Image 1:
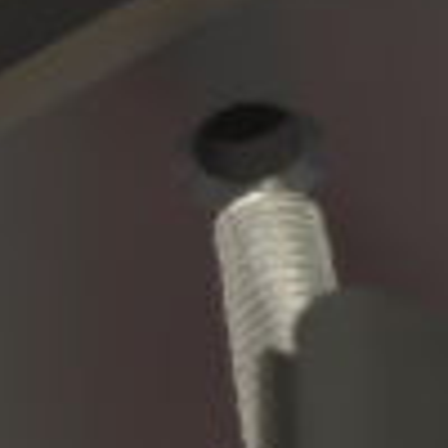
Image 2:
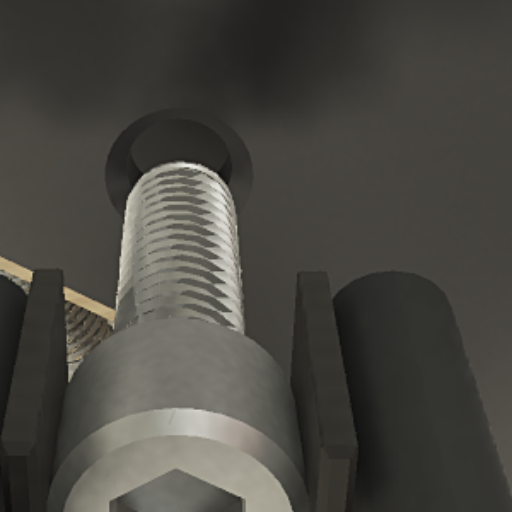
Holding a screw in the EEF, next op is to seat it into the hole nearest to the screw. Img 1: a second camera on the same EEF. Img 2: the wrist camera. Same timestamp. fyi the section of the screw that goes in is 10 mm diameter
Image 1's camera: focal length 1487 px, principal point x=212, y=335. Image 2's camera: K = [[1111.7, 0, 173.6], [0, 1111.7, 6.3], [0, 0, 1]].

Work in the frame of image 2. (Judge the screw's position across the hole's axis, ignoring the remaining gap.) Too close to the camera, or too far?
Too close.
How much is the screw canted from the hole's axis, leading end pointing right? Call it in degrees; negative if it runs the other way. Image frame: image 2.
0
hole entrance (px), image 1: x=251, y=159
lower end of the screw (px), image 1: x=268, y=225
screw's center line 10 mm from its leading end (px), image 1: x=283, y=310
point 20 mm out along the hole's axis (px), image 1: x=280, y=326
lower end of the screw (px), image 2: x=180, y=208
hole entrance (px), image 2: x=179, y=176
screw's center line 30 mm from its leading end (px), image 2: x=178, y=430
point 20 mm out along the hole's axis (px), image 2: x=177, y=289
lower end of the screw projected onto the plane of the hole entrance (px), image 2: x=181, y=169
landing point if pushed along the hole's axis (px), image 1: x=257, y=163
